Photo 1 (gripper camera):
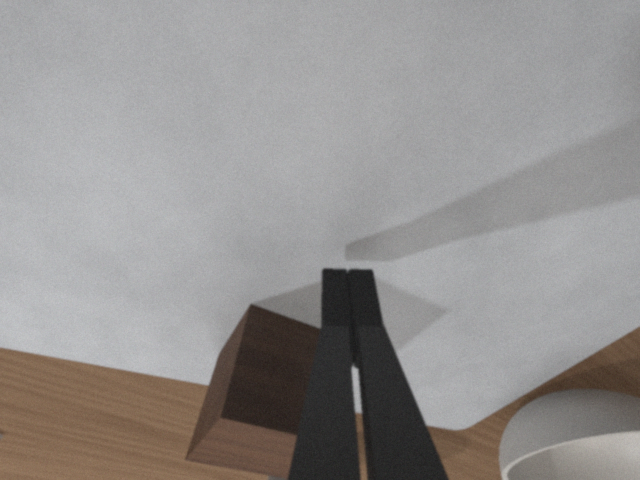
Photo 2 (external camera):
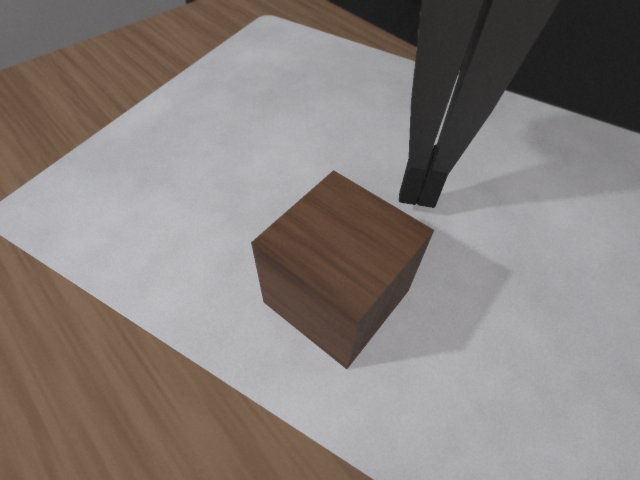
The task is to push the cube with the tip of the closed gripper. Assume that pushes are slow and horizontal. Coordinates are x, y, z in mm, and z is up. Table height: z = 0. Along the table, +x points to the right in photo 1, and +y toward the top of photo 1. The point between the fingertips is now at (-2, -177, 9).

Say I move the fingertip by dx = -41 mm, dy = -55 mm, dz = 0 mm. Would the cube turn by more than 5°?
Yes.

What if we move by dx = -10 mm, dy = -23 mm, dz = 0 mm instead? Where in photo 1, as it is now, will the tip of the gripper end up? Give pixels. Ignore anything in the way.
(320, 315)

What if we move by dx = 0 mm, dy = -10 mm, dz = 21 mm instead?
(348, 341)
